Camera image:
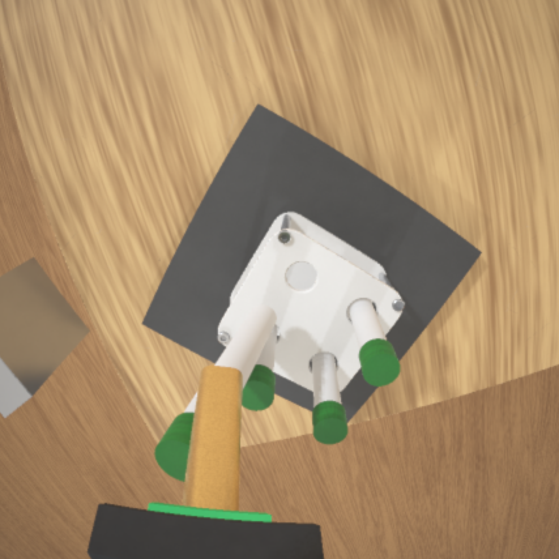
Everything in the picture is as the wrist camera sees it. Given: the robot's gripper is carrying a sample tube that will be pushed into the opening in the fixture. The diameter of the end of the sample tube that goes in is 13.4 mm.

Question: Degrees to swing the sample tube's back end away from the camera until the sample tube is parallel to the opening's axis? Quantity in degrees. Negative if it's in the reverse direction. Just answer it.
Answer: +1

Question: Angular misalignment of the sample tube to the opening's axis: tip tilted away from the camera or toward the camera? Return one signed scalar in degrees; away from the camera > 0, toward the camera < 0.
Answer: +1

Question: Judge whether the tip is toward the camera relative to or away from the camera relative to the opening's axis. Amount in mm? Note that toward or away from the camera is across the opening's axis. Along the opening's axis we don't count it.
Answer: away, 15.8 mm

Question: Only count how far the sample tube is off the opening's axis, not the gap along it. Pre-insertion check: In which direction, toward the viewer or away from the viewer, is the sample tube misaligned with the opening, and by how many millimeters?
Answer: Away from the viewer, 15.8 mm

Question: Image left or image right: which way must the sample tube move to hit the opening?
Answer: Image right

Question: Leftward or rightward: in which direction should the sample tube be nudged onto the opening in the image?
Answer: Rightward

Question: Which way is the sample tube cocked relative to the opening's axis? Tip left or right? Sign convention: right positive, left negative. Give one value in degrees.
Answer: +9

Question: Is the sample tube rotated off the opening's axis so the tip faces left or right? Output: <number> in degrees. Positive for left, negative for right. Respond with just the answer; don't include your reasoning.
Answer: -9
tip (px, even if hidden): (263, 316)
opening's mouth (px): (301, 277)
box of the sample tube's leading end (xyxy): [251, 305, 275, 327]
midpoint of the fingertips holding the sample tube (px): (219, 402)
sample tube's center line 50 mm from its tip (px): (234, 367)
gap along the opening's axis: 17.6 mm
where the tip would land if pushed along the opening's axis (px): (266, 302)
